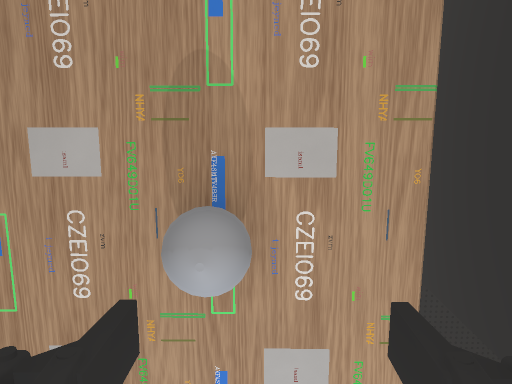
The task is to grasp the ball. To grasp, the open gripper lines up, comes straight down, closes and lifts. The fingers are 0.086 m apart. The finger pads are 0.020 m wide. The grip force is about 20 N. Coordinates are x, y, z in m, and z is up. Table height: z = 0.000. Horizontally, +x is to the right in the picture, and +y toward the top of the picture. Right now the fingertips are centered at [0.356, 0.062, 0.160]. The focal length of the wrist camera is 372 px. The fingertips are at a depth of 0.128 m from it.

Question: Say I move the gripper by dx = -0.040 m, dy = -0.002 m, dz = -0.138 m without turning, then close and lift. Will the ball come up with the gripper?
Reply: Yes.

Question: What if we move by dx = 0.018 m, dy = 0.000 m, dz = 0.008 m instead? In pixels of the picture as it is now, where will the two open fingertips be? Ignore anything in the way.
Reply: [186, 340] and [454, 343]

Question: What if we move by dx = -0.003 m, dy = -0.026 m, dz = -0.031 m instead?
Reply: [158, 344] and [356, 346]
